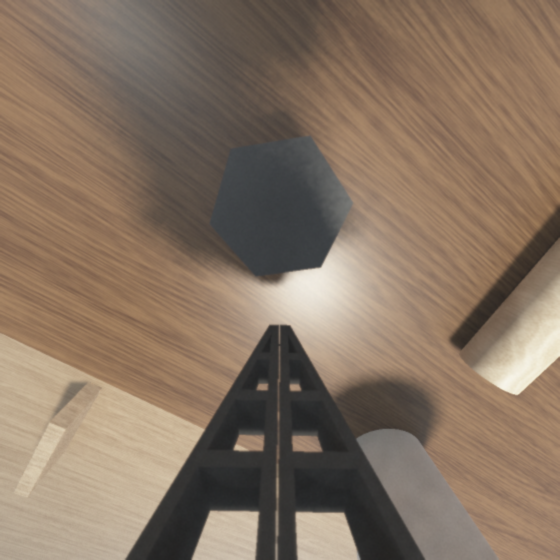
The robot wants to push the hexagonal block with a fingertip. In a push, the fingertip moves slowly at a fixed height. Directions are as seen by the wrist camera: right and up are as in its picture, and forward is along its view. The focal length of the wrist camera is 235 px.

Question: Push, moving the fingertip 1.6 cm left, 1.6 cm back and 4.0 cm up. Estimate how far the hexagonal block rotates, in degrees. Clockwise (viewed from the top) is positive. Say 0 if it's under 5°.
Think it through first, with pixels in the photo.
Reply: The push goes from (279, 331) to (234, 230).
In the photo, it goes mostly up.
The center of mass is at (280, 208).
The push's line passes left of the center of mass.
Pushing up, left of the center of mass, turns it clockwise.
Answer: 30

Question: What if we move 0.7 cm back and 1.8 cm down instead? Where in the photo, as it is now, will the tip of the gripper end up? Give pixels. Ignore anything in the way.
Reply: (279, 380)

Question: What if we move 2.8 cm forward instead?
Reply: (279, 320)
